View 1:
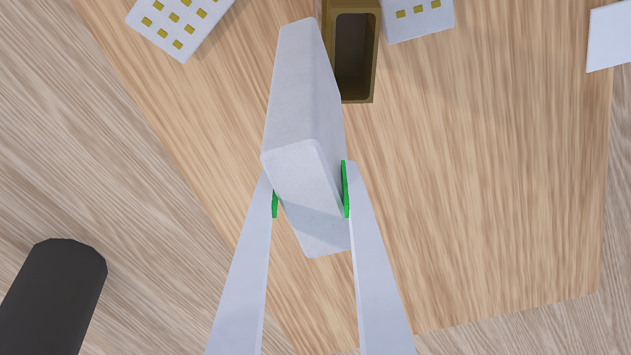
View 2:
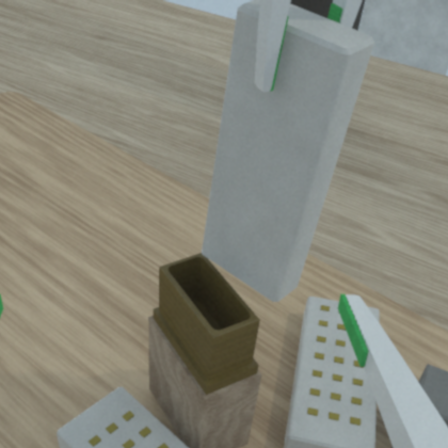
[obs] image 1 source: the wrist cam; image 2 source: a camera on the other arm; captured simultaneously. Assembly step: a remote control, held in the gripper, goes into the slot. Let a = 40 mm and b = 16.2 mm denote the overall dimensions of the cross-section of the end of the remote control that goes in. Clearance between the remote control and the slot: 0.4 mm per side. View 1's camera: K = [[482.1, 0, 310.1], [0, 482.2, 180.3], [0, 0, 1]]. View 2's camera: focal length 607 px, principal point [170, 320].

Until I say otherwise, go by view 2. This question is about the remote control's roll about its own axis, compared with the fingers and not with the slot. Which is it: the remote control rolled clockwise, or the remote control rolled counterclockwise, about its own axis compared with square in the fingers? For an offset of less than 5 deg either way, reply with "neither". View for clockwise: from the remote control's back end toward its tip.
counterclockwise
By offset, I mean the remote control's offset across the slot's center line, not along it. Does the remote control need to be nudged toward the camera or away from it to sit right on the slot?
Toward it
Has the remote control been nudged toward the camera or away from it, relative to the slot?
Away from it
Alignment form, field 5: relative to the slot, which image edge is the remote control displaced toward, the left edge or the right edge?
Right edge
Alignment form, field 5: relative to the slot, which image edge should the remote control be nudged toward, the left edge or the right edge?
Left edge
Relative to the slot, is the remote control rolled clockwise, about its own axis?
no
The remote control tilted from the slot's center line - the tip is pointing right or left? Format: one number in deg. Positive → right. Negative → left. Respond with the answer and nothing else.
-3
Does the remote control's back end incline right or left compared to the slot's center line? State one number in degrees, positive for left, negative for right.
-3
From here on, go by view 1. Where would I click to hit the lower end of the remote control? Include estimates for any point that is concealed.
[311, 64]
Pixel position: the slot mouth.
[353, 59]
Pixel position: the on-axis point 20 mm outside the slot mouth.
[359, 79]
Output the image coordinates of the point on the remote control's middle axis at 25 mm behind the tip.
[311, 89]
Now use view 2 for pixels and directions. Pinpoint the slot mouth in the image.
[207, 291]
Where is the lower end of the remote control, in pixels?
[248, 270]
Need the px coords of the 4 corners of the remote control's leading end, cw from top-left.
[202, 254], [224, 240], [295, 286], [274, 302]
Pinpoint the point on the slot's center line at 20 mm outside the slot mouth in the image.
[211, 253]
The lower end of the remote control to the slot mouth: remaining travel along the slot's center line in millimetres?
4 mm
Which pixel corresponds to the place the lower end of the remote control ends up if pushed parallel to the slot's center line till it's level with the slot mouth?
[247, 276]
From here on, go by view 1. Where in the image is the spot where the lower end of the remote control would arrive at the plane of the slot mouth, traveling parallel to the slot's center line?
[310, 60]
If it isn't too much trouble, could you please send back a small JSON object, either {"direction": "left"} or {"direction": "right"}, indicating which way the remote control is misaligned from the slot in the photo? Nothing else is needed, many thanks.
{"direction": "left"}
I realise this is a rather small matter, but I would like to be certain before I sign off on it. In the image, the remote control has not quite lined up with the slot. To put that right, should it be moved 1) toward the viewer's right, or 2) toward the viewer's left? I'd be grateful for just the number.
1
